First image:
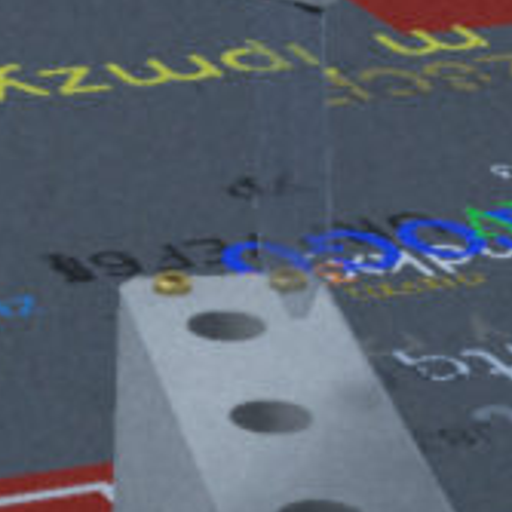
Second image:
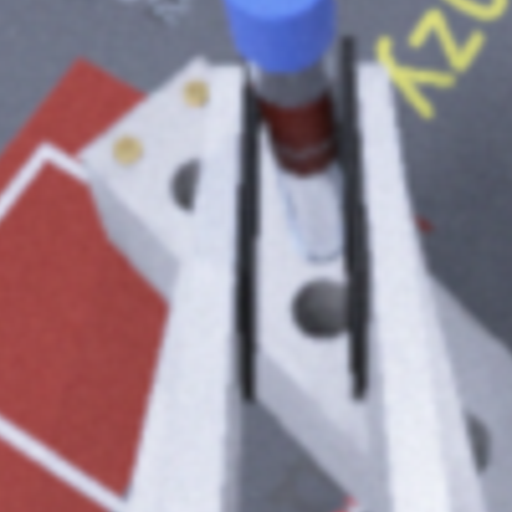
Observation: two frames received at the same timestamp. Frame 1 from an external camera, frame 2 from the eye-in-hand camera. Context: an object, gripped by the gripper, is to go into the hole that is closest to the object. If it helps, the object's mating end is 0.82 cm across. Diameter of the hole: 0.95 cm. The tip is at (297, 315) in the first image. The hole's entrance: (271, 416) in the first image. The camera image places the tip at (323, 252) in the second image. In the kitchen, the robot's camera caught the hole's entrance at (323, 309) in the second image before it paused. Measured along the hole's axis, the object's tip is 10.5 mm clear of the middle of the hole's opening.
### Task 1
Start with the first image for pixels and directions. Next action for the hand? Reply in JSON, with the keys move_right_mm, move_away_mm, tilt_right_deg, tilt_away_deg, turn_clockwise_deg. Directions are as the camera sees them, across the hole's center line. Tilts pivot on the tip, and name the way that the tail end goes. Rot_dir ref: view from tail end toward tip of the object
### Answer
{"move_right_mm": -2.5, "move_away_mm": -4.2, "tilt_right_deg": 4, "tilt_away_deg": -1, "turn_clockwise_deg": 0}
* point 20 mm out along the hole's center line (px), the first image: (278, 248)
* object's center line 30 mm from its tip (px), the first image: (288, 58)
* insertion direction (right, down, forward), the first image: [-0.02, 0.96, 0.26]
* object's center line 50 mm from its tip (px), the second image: (297, 100)
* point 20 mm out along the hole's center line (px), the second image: (325, 262)
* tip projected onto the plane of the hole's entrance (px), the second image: (322, 276)
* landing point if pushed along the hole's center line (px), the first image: (294, 403)
